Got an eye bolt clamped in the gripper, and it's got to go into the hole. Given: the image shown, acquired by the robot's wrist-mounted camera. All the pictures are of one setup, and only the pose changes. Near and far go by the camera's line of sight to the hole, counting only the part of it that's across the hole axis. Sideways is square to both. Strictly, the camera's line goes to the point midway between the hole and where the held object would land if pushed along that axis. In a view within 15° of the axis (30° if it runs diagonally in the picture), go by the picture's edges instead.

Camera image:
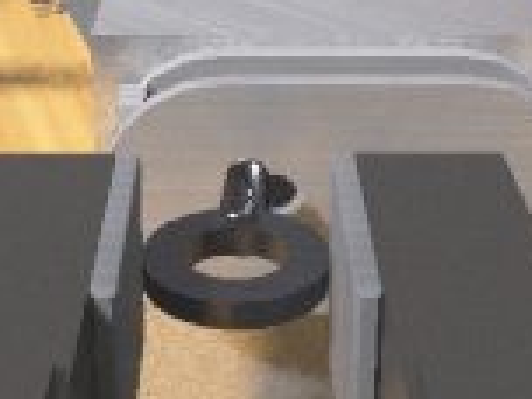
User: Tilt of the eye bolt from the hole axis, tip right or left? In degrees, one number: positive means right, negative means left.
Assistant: 4
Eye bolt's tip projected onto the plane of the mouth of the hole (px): (247,154)

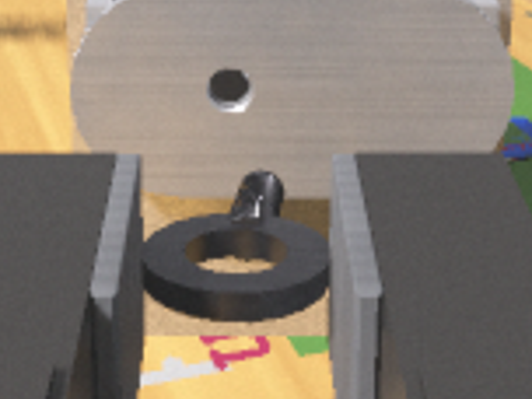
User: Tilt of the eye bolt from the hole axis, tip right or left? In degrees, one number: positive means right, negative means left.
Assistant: 9
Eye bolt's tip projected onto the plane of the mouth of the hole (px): (258,103)

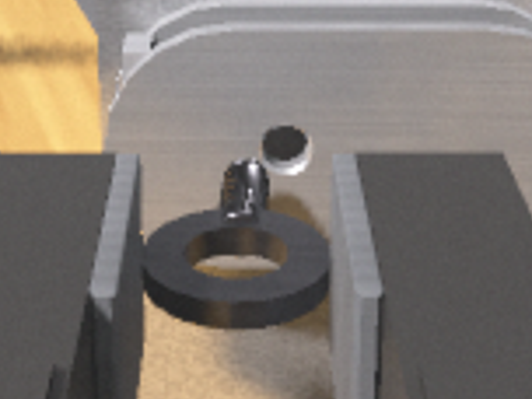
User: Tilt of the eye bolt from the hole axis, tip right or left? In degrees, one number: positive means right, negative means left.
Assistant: 3
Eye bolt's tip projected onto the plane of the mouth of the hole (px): (246,161)

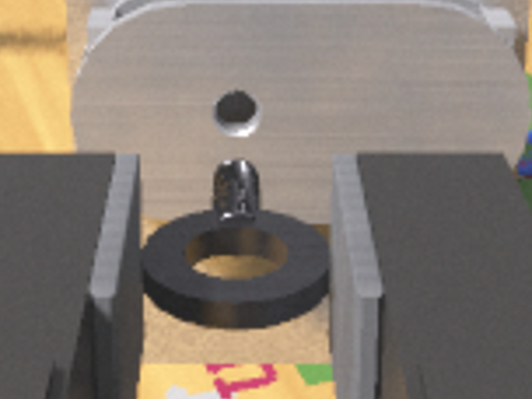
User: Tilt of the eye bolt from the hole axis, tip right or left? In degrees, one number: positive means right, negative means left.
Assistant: 0
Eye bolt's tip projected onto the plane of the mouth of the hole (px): (236,113)

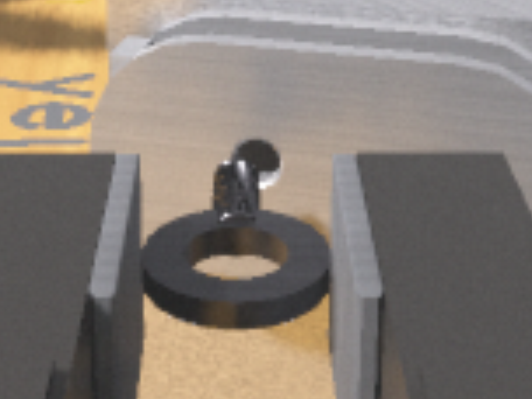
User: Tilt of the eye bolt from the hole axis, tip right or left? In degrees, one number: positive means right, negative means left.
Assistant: -13
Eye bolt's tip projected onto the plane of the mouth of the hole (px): (250,154)

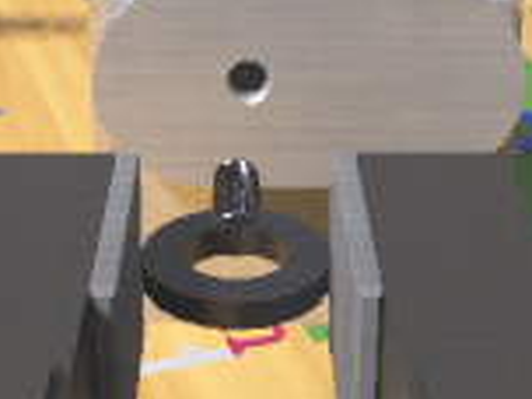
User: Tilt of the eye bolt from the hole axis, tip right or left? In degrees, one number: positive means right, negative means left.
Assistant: 0
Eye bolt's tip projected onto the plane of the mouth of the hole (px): (236,82)

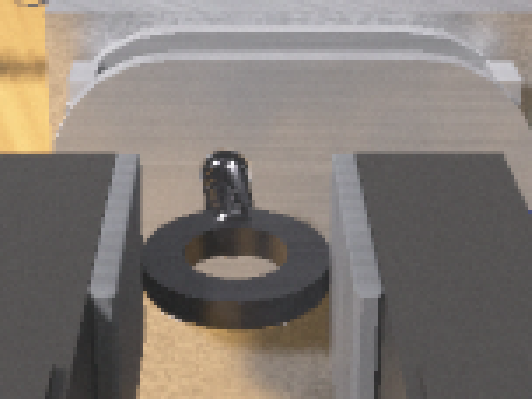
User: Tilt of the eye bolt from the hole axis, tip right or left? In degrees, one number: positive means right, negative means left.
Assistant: -3
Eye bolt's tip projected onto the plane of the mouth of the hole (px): (226,148)

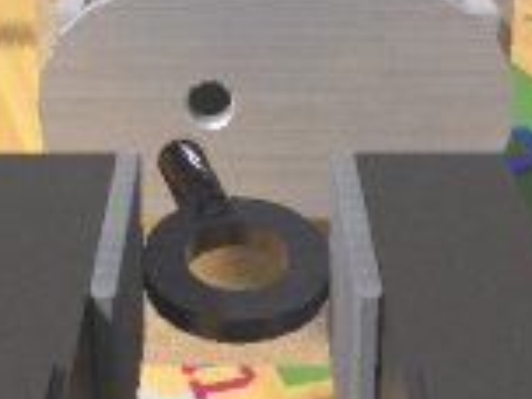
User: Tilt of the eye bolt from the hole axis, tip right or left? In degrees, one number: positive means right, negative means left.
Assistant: -20
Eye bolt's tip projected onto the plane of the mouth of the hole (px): (184,106)
